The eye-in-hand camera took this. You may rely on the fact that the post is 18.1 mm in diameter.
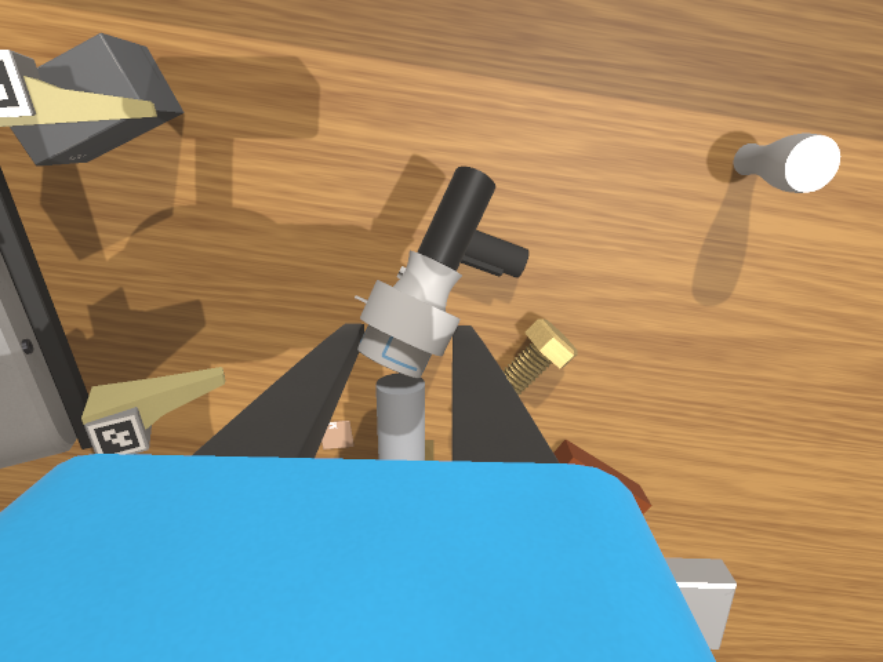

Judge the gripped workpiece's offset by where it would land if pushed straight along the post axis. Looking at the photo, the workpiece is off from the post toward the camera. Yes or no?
No
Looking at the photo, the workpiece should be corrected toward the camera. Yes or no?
Yes
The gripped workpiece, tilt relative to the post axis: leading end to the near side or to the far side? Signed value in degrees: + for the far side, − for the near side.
-15
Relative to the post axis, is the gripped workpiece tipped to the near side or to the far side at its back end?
far side
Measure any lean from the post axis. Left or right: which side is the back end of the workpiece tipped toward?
Right
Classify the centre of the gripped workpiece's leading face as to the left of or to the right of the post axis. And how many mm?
left, 4.0 mm
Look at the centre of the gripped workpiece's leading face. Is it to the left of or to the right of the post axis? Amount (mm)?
left, 4.0 mm
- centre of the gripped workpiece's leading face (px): x=389, y=363
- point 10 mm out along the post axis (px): x=400, y=358
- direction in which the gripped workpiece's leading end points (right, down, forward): [-0.43, 0.90, 0.04]
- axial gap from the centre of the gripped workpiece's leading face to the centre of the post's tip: 7.4 mm
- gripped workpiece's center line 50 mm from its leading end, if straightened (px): x=385, y=226
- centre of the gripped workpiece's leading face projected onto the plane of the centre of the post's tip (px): x=389, y=381
